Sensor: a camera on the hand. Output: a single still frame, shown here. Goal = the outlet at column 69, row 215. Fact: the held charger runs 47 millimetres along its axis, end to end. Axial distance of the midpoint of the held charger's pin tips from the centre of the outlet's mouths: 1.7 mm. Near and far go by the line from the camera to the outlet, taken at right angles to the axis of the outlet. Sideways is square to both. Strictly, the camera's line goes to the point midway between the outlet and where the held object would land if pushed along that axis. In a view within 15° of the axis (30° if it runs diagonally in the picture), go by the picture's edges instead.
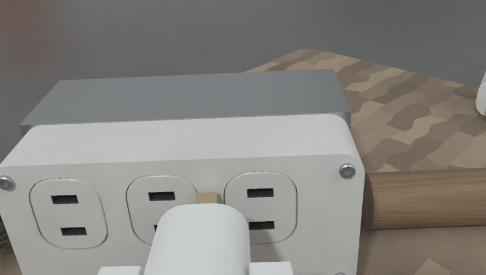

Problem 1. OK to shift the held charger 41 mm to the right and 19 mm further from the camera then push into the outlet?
No. That move goes the wrong way. Swing the held charger's tail end 4 degrees further from the camera, pivoting on its leading end. Shift the held charger 41 mm to the left and 19 mm further from the camera. Then guide it straight in.

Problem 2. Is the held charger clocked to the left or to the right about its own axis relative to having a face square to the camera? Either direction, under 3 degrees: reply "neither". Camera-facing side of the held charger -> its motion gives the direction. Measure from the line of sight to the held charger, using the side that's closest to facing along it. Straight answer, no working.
left
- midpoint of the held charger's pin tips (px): [209, 211]
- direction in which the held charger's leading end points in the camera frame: [0.01, -0.42, 0.91]
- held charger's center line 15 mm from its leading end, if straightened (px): [205, 244]
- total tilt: 4 degrees
